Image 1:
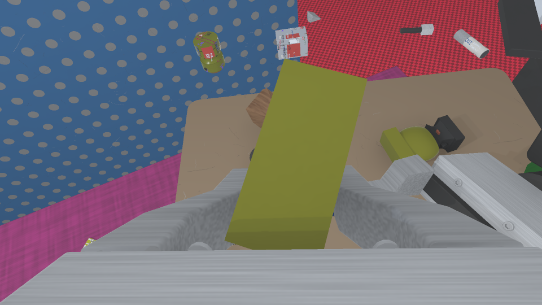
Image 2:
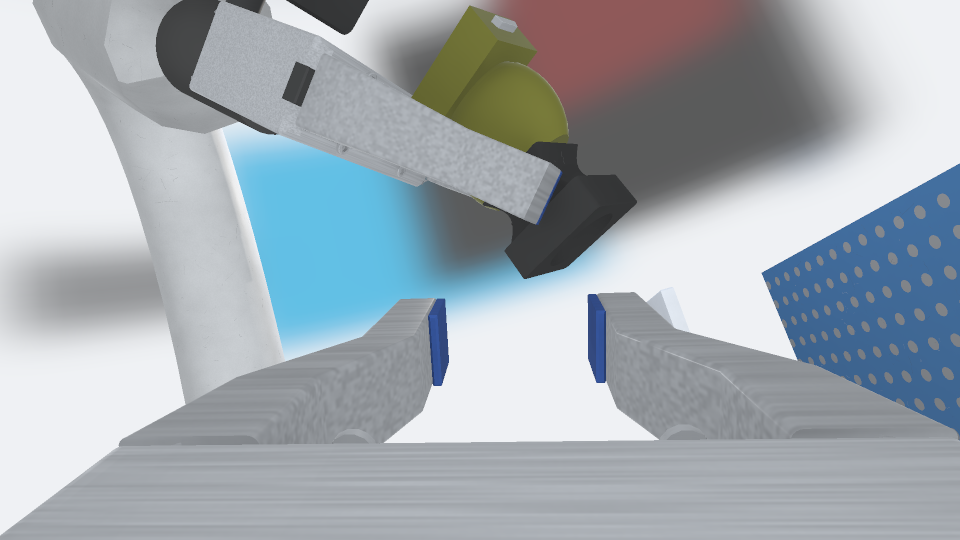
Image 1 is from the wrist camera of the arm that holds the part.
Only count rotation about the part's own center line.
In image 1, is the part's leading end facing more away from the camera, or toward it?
away

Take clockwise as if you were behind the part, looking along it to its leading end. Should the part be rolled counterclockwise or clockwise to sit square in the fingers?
counterclockwise

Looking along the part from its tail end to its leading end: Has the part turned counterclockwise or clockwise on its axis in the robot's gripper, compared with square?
clockwise
